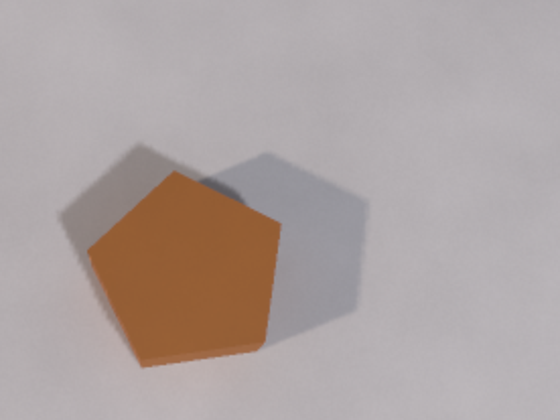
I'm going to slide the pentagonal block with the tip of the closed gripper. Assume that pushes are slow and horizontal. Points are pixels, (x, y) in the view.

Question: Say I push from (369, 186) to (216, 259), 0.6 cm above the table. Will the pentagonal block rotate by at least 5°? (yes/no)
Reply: no
